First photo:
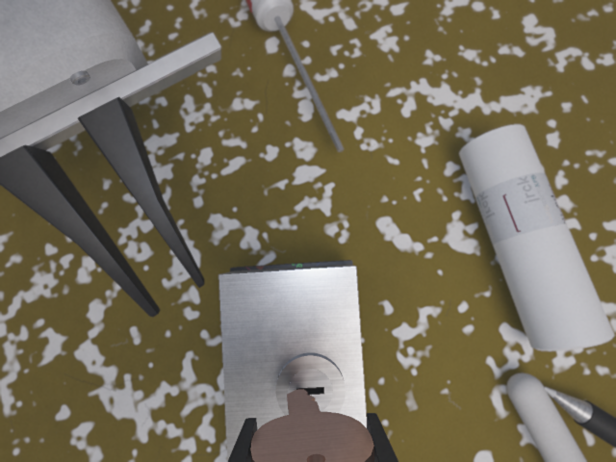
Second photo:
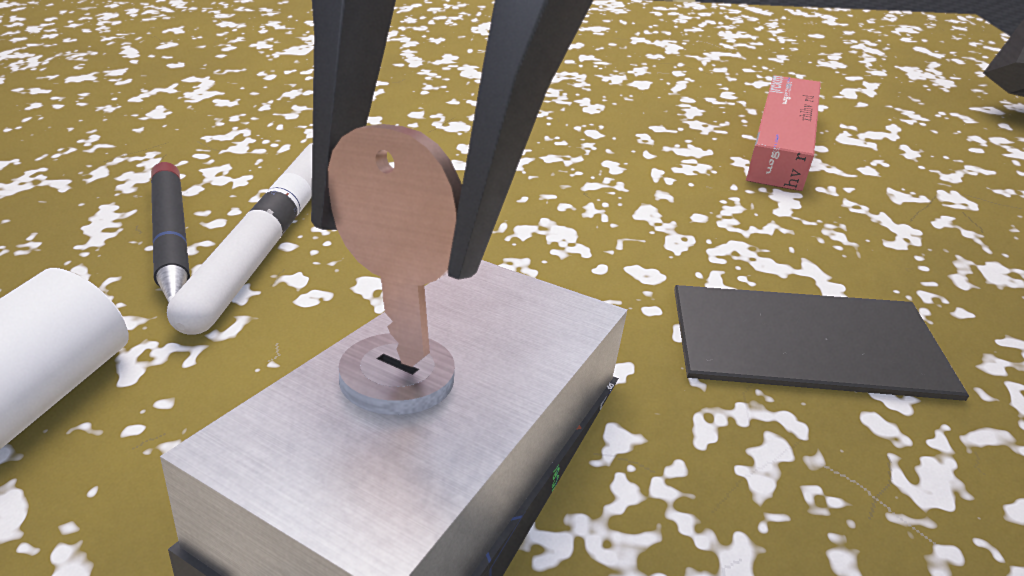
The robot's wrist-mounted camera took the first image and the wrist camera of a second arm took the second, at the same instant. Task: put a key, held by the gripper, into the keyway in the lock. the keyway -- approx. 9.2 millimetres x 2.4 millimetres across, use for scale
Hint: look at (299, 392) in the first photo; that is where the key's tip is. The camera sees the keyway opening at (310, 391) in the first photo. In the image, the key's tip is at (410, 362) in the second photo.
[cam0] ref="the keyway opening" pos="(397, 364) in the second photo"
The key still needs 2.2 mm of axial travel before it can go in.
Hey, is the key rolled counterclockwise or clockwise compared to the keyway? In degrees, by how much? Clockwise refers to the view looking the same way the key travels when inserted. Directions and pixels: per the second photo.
Clockwise, 1°

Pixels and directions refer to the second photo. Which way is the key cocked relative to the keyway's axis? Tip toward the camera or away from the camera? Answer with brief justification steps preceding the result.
Tip at (410, 362)
30 mm back along its center line: (396, 218)
If it were straight, that would be at (414, 222)
The difference has a component of 4.9 px away from the camera
At about 2.26 px/mm, that's 4.9 / 2.26 = 2.2 mm
Its tail end leans asin(2.2 / 30) = 4° that way, so its tip points toward the camera
Final answer: Toward

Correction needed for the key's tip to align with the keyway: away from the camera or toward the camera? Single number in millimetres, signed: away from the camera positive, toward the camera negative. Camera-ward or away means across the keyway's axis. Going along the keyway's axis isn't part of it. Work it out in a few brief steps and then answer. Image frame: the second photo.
The second photo: tip at (410, 362), keyway at (397, 364)
The first photo: tip at (299, 392), keyway at (310, 391)
Let g be the gap along the axis, d the offset away from the second photo's camera, and s the offset to the right in the second photo
s ≈ 2.4 mm
In the second photo it looks 0.3 mm out along the axis: 0.81 g + 0.59 d - 0.01 s = 0.3
In the first photo it looks -3.5 mm across the axis (right is positive): 0.66 d - 0.75 s = -3.5
Solving: g = 2.3 mm, d = -2.6 mm
Final answer: 2.6
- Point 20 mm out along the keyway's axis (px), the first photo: (309, 420)
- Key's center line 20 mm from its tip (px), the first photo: (306, 421)
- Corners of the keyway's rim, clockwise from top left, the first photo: (296, 388), (324, 386), (324, 394), (296, 395)
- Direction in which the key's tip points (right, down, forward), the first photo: [-0.11, 0.07, 0.99]
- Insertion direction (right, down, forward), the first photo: [0.02, 0.06, 1.00]
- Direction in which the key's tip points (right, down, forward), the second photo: [0.01, 0.90, 0.43]
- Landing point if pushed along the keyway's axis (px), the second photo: (409, 371)
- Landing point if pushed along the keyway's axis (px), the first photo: (300, 389)

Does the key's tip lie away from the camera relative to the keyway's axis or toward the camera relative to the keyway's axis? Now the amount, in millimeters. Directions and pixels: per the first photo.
Toward, 0.2 mm
